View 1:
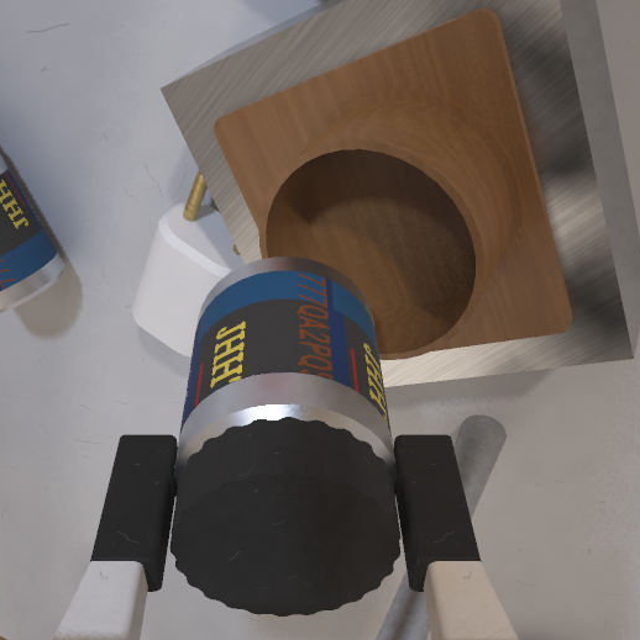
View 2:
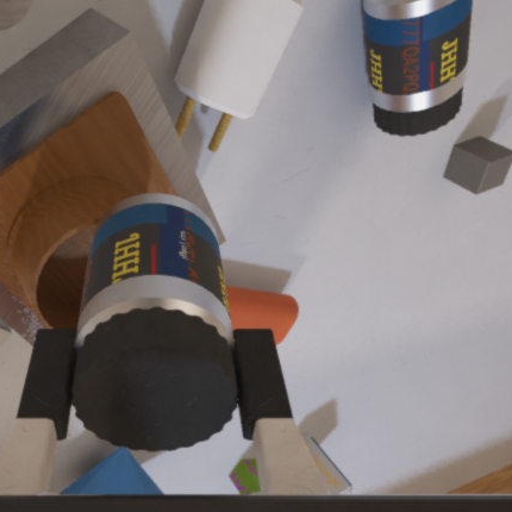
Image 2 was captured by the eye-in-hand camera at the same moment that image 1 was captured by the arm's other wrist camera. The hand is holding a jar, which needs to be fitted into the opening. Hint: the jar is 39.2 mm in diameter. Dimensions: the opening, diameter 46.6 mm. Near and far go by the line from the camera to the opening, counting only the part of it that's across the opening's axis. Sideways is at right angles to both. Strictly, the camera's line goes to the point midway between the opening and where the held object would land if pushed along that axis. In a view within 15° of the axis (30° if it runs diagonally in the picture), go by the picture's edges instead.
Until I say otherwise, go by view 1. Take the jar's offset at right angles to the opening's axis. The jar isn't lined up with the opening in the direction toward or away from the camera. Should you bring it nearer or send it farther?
Nearer
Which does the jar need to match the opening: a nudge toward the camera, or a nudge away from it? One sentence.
It needs a nudge toward the camera.
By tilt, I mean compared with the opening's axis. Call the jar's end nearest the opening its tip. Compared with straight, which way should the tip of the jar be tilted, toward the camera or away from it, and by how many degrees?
Toward the camera, 13°
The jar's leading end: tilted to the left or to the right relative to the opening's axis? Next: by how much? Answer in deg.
Left, 21°
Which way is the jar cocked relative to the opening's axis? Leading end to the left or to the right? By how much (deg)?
Left, 21°
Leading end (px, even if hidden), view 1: (285, 330)
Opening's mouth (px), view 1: (365, 260)
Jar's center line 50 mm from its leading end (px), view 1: (285, 496)
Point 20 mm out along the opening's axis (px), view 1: (328, 309)
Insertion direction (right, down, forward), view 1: [0.42, -0.63, 0.65]
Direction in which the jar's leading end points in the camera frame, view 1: [0.00, -0.69, 0.73]
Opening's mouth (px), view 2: (104, 284)
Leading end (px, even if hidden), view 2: (154, 247)
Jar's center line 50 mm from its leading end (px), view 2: (154, 365)
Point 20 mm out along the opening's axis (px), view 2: (127, 319)
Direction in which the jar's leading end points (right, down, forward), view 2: [0.00, -0.69, 0.73]
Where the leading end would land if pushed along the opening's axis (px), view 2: (142, 232)
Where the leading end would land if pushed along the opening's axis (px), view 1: (302, 309)
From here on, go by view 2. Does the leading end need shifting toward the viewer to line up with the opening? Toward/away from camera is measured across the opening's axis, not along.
No
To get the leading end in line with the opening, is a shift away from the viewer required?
Yes
